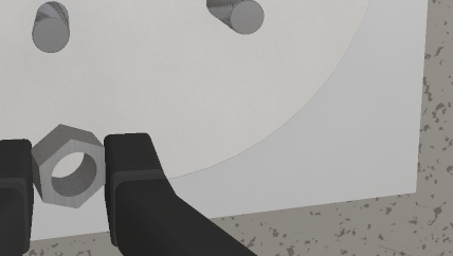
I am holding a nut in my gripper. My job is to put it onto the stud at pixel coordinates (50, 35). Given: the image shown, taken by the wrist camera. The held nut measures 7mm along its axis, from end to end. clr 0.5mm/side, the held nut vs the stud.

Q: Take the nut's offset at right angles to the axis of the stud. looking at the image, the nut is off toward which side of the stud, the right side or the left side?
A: the right side
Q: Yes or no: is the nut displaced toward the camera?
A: No
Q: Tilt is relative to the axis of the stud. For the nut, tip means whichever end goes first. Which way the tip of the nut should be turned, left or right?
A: It should be turned to the right.
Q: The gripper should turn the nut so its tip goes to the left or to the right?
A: So the tip goes to the right.
